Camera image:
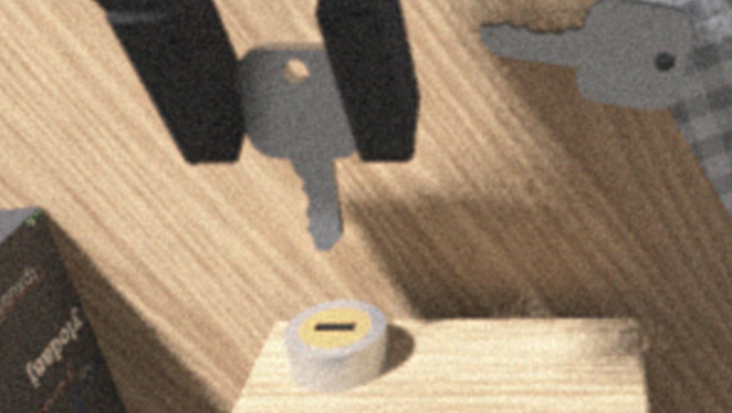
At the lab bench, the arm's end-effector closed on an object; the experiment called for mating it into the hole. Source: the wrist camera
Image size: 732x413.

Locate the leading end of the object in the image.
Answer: (324, 248)

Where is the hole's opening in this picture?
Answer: (335, 327)

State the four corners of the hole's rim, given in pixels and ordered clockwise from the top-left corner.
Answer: (316, 323), (357, 322), (354, 331), (312, 332)

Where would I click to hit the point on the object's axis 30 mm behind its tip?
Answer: (302, 94)

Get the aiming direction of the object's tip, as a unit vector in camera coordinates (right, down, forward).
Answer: [0.00, 0.88, 0.47]

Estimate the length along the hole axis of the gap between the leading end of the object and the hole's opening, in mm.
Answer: 17 mm

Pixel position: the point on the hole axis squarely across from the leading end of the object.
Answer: (322, 250)

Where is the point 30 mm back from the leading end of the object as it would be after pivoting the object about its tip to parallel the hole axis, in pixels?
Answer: (300, 95)

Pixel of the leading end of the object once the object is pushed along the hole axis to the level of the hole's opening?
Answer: (336, 325)
